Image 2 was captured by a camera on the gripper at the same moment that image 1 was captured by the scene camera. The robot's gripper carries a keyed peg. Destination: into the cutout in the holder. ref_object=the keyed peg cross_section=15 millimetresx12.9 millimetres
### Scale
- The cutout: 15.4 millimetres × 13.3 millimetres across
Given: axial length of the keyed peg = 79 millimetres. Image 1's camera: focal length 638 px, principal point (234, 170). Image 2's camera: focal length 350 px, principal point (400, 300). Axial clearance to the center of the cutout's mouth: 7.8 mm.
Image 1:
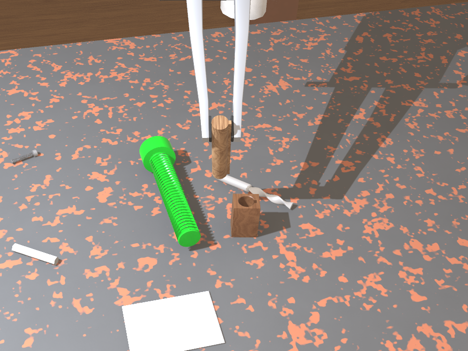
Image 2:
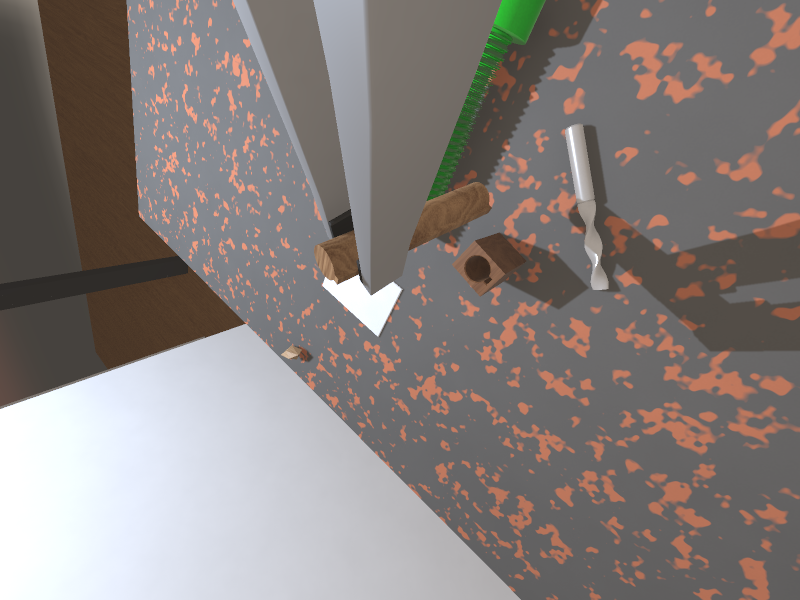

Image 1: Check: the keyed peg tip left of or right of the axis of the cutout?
Left
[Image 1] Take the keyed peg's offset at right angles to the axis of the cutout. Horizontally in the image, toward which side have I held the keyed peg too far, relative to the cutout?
The left.
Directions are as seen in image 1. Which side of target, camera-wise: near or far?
Far.
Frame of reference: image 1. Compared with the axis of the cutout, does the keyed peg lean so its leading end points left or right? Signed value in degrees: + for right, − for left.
1
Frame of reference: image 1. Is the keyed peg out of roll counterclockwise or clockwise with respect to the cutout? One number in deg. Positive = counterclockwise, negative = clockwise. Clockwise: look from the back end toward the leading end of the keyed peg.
0
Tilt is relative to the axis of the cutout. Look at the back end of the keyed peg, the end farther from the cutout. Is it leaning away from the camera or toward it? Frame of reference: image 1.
Toward it
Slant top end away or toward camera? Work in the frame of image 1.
away
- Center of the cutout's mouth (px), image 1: (246, 200)
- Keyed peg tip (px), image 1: (219, 172)
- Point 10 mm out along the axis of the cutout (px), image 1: (247, 192)
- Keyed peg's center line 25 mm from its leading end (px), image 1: (219, 158)
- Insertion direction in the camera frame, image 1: [-0.06, 0.77, 0.64]
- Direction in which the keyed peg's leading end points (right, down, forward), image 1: [-0.03, 0.48, 0.88]
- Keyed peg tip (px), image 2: (477, 196)
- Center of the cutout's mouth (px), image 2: (477, 269)
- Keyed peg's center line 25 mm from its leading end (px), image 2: (438, 213)
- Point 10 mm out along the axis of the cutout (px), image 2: (468, 273)
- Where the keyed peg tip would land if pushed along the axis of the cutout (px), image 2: (484, 196)
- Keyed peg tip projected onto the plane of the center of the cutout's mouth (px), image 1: (219, 179)
